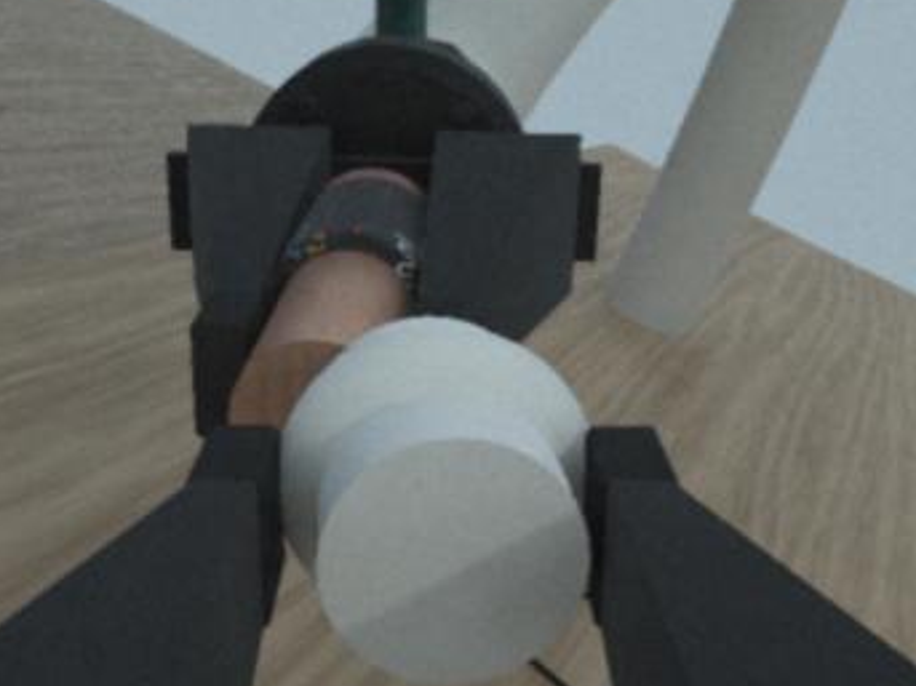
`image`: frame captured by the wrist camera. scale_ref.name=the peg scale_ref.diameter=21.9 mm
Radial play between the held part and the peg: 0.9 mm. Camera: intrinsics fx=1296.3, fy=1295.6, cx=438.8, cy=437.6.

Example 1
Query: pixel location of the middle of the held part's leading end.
[427, 430]

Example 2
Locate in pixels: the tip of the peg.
[314, 422]

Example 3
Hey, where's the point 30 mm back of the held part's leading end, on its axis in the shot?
[447, 532]

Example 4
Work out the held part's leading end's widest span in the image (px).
237 px

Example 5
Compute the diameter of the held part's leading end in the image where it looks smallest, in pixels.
220 px

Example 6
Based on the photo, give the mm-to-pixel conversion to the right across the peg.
7.9

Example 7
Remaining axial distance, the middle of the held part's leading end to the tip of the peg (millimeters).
2.1 mm

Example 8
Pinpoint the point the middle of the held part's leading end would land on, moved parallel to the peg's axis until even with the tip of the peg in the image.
[427, 424]

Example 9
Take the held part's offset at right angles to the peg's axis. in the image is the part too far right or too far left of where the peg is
too far right

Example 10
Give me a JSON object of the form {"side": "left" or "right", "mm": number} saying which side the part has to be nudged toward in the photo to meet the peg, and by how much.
{"side": "left", "mm": 14.1}

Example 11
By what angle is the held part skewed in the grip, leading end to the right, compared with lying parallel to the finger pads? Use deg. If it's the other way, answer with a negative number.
-4.3

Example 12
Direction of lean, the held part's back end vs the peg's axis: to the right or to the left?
Right

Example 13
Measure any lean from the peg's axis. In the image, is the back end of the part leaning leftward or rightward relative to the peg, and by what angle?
Rightward, 5.7°

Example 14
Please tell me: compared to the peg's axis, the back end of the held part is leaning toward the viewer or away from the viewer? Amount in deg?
Toward, 1.9°
